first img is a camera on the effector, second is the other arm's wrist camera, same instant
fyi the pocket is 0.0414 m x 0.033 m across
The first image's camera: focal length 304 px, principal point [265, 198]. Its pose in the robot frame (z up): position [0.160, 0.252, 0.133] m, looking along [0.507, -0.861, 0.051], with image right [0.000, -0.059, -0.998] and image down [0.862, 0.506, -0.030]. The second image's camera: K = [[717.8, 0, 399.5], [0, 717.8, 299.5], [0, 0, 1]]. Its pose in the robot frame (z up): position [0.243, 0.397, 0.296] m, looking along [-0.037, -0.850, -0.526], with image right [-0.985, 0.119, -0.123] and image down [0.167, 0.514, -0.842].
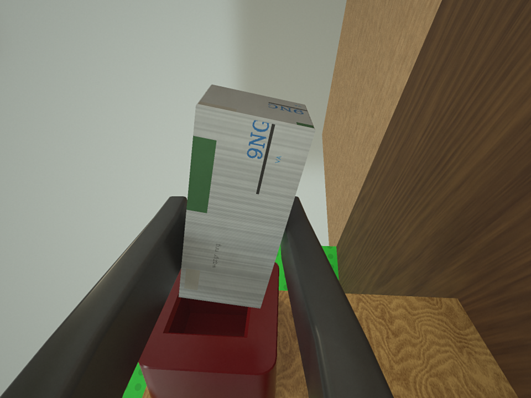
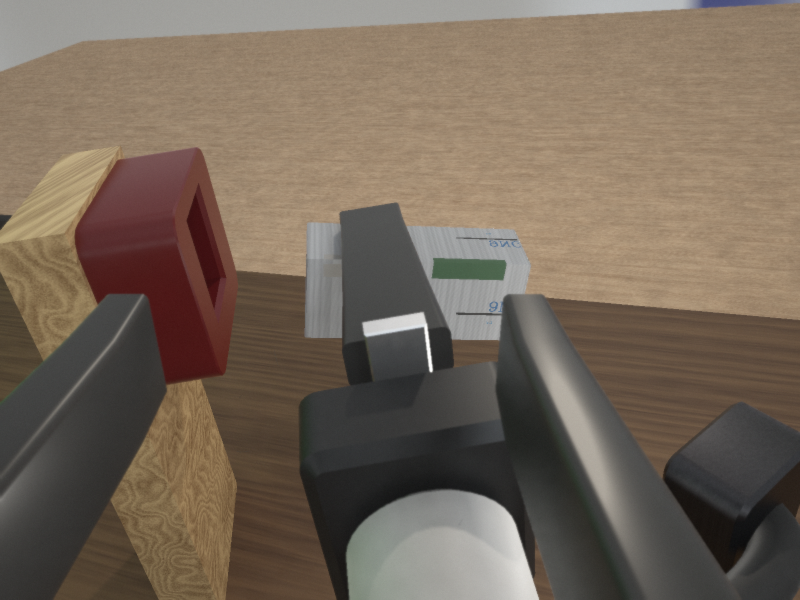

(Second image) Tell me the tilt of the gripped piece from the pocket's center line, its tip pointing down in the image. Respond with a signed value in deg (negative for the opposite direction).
-11
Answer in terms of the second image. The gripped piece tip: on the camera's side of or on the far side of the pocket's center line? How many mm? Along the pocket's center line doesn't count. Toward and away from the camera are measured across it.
Camera's side, 7.0 mm
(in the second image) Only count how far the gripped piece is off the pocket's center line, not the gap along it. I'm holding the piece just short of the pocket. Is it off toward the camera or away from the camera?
It's off toward the camera.
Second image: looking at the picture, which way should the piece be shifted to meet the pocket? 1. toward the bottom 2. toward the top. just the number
2
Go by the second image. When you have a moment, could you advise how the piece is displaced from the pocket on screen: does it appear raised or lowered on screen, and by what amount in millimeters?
Lowered, 17.1 mm
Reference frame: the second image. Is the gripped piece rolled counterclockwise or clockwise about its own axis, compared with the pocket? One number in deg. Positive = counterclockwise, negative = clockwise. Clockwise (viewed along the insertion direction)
3
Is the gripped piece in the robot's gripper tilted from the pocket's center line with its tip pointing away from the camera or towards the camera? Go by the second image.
Towards
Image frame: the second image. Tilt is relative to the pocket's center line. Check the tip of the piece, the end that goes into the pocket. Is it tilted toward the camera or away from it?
Toward the camera
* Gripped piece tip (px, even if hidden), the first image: [223, 279]
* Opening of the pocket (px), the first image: [212, 307]
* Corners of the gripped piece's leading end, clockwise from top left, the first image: [192, 254], [260, 265], [259, 308], [179, 297]
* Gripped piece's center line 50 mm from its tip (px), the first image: [241, 192]
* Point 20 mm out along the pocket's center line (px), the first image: [208, 282]
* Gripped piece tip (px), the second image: [305, 279]
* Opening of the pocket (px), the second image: [208, 252]
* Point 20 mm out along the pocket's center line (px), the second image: [258, 244]
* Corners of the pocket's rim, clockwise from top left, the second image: [199, 188], [225, 276], [217, 317], [188, 223]
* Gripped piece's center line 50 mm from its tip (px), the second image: [430, 282]
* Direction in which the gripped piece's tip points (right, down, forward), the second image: [-0.99, -0.02, -0.13]
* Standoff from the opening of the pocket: 36.9 mm
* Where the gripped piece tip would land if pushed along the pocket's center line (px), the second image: [212, 295]
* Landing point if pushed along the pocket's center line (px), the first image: [228, 329]
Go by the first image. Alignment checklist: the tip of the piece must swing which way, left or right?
right
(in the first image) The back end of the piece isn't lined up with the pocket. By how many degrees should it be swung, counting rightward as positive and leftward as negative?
-11°
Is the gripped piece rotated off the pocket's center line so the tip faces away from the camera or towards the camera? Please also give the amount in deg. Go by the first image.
Away, 4 deg
